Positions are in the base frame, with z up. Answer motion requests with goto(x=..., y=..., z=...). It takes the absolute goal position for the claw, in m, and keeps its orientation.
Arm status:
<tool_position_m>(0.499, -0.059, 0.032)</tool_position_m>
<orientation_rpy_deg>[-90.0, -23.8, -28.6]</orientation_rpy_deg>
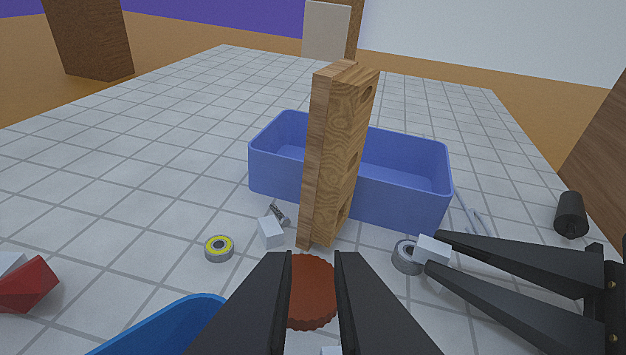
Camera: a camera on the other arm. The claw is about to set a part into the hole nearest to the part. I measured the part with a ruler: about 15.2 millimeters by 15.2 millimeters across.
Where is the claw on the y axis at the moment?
-0.059 m
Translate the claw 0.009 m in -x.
goto(x=0.490, y=-0.059, z=0.032)
